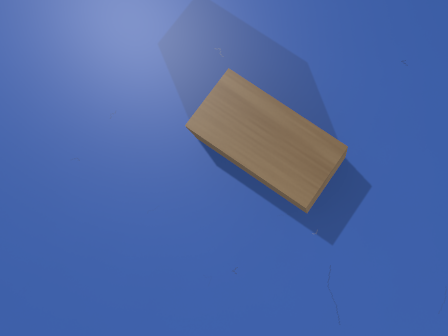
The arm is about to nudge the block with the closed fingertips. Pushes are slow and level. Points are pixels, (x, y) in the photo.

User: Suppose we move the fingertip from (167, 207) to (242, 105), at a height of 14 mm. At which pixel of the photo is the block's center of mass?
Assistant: (268, 142)

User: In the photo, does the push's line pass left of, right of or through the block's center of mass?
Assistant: Left of it

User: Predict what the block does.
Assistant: It slides, and turns clockwise by about 45° (seen from above).
